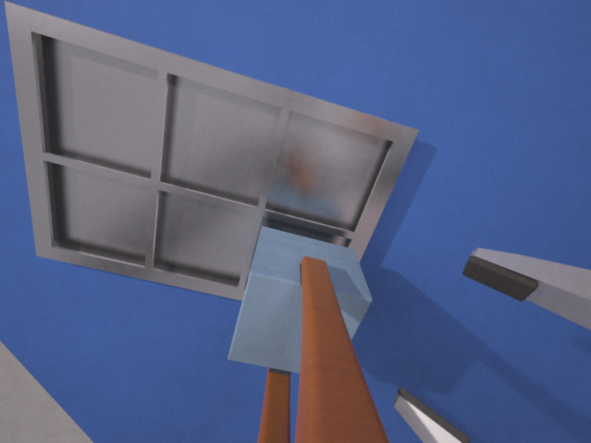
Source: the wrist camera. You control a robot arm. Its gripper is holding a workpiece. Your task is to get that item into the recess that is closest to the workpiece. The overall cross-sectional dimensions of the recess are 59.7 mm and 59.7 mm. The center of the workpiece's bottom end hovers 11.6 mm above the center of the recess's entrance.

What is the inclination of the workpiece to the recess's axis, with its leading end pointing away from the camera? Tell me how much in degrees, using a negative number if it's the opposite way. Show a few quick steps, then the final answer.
If it were straight, the workpiece would be seen about 36° from end-on
It's seen about 36° from end-on
Its tail end leans 36 - 36 = 0°
Answer: 0
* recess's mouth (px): (295, 266)
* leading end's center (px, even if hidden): (295, 275)
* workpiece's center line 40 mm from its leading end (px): (295, 322)
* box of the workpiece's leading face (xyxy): [244, 226, 352, 316]
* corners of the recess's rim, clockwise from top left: (262, 216), (352, 239), (323, 308), (243, 290)
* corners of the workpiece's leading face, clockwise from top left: (262, 226), (352, 249), (323, 316), (244, 298)
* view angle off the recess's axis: 34°
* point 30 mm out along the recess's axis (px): (295, 295)
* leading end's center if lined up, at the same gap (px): (295, 276)
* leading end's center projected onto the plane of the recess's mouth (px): (295, 265)
